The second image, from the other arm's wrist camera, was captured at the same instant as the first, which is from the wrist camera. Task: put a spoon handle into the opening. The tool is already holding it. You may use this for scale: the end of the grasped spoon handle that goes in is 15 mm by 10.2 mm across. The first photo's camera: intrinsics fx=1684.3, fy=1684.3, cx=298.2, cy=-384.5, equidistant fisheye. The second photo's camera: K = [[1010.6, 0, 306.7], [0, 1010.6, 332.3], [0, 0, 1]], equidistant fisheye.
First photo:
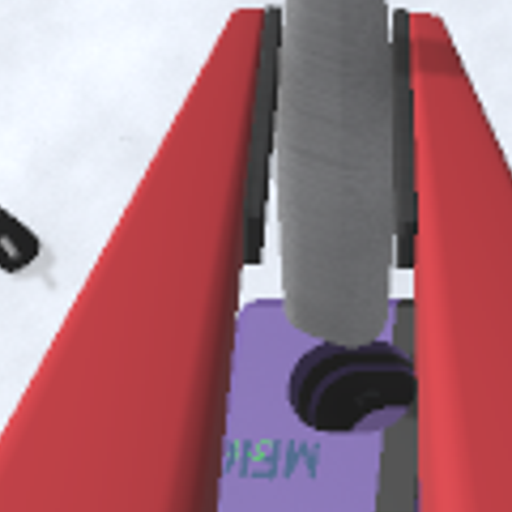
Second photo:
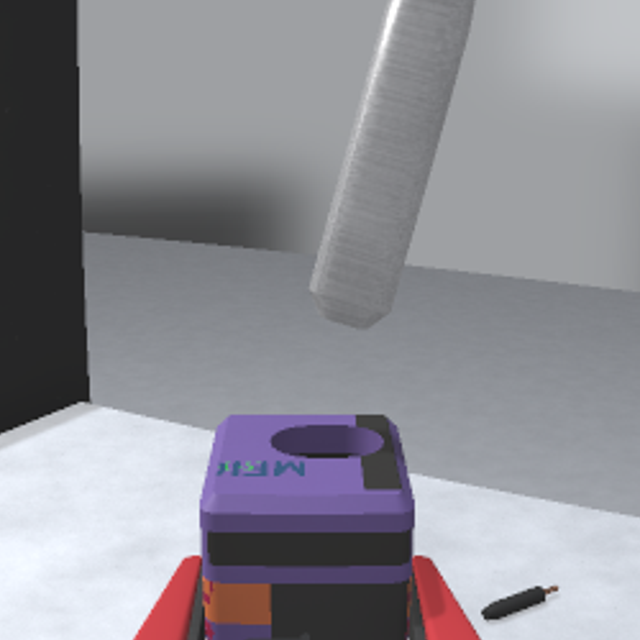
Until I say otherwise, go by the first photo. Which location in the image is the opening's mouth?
(351, 385)
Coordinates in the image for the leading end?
(335, 319)
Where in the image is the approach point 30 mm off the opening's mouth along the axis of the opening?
(297, 317)
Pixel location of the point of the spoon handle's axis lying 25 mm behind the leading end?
(335, 246)
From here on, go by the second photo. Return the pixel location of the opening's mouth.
(326, 440)
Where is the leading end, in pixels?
(343, 321)
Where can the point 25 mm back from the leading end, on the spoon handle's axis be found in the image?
(382, 183)
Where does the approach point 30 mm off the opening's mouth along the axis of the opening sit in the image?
(328, 277)
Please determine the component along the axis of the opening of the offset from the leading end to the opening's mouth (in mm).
21.5
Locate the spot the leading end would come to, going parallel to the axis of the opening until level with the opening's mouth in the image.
(342, 434)
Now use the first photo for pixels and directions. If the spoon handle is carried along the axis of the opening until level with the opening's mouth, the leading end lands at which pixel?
(371, 368)
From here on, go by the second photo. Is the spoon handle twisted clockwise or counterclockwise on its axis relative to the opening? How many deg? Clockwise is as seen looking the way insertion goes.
15 degrees clockwise
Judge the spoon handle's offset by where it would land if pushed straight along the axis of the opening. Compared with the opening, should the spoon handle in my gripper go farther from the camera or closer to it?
It should go closer to the camera.
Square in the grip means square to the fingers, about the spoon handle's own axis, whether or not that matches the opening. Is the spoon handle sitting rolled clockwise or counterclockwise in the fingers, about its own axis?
clockwise
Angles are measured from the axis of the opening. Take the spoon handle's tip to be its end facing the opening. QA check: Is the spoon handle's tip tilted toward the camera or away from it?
The tip is tilted 3° toward the camera.
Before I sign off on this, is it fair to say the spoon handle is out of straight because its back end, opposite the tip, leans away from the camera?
Yes
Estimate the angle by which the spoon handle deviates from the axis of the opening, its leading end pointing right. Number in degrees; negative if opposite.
-15
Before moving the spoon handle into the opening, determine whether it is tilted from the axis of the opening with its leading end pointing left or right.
left
